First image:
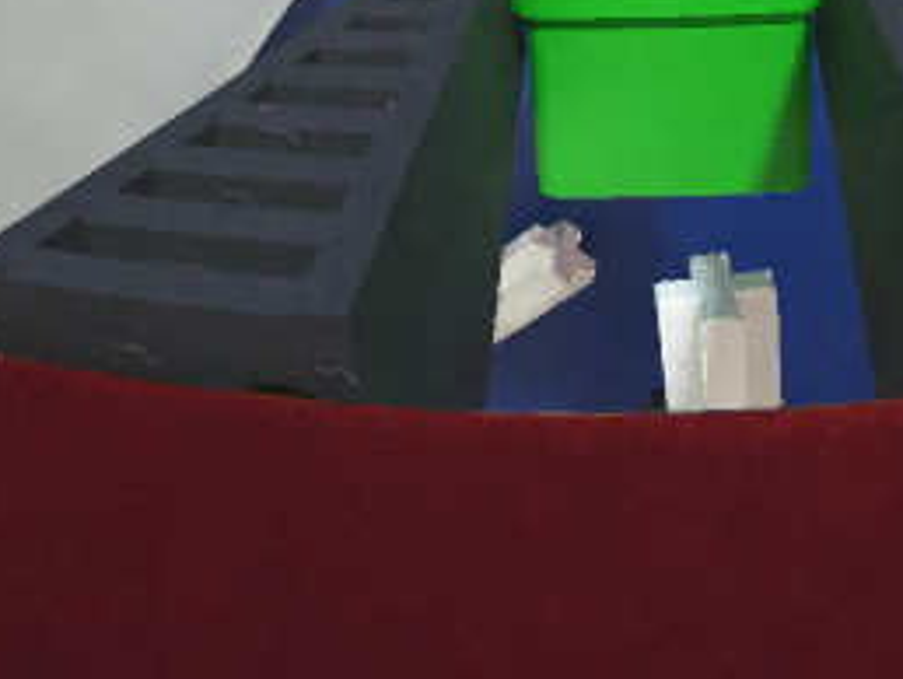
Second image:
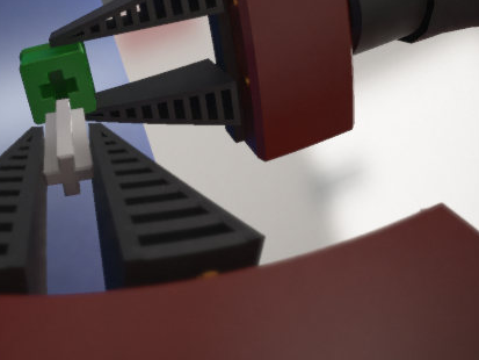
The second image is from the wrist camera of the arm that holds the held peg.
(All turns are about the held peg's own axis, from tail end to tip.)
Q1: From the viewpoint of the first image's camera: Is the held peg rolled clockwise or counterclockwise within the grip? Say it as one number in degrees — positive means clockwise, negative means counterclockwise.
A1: 6
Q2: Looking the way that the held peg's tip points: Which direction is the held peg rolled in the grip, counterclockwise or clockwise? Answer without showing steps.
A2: counterclockwise
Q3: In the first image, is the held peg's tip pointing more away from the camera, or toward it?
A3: toward
